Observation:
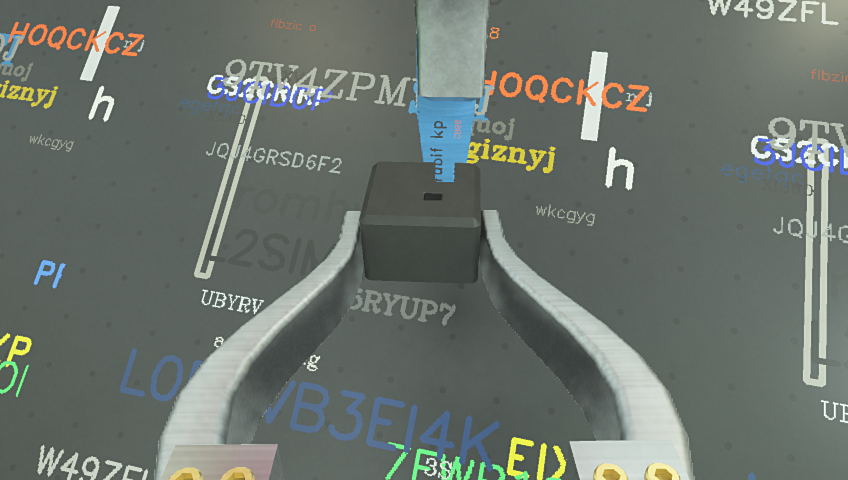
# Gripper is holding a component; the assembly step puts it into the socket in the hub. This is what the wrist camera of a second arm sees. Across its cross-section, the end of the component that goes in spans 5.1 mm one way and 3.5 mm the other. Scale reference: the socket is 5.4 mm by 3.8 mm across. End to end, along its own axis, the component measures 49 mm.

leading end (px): (444, 178)
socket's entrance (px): (432, 196)
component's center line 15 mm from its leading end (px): (445, 126)
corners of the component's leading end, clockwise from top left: (435, 175), (454, 176), (454, 182), (435, 181)
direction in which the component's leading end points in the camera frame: [0.01, 0.83, 0.56]
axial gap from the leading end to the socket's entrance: 11 mm
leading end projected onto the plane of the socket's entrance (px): (444, 211)
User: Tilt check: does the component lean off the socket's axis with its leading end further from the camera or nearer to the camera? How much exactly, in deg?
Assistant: 4.9° nearer
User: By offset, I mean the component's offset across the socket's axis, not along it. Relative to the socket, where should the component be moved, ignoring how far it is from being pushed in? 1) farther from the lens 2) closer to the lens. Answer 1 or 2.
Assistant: 1
